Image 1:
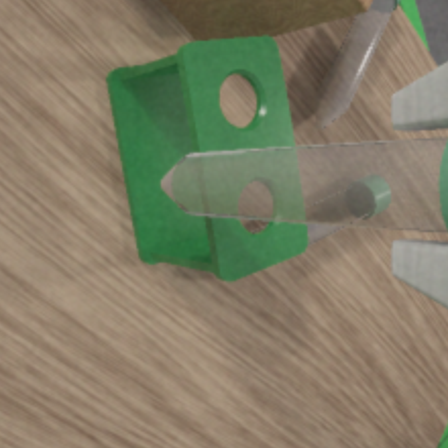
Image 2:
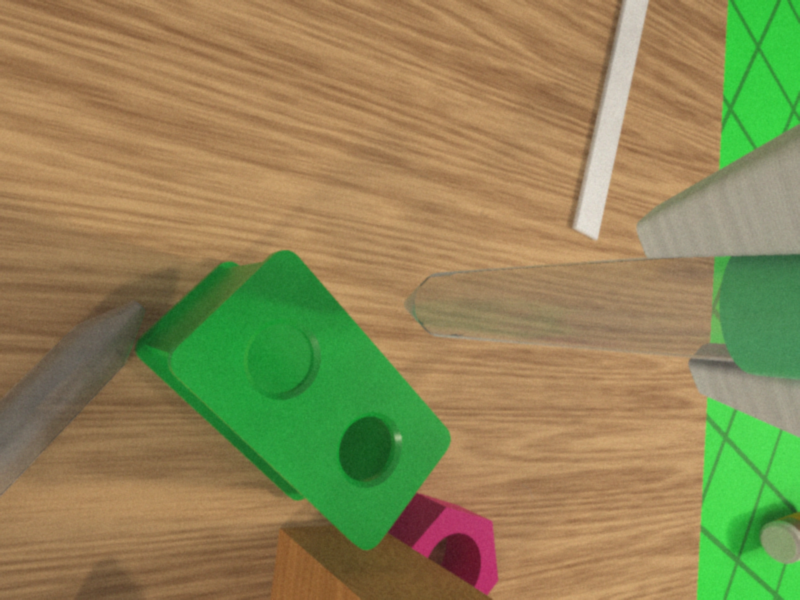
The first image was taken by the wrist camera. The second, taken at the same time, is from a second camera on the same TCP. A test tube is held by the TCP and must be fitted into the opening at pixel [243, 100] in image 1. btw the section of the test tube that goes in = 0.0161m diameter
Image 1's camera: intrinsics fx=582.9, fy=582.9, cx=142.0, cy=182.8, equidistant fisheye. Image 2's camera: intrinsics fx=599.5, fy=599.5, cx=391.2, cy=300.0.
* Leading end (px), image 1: [166, 184]
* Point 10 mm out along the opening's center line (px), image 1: [265, 96]
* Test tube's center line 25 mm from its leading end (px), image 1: [223, 184]
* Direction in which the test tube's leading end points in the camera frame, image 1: [-0.51, 0.00, 0.86]
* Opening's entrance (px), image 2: [370, 449]
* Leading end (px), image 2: [410, 304]
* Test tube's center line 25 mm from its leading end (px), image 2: [468, 304]
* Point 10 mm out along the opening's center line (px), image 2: [390, 458]
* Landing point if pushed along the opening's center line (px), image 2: [406, 304]
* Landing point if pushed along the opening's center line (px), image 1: [163, 183]
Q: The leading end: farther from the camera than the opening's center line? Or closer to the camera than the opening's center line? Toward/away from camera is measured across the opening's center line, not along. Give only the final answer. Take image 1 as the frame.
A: Closer
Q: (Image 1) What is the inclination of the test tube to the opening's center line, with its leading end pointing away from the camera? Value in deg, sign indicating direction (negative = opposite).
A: -0.4
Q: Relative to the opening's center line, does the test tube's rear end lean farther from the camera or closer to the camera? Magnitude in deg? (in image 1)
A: 0.4 deg farther
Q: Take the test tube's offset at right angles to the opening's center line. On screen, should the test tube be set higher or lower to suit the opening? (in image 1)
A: higher
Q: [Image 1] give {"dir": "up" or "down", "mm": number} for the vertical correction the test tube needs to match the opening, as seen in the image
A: {"dir": "up", "mm": 22.2}
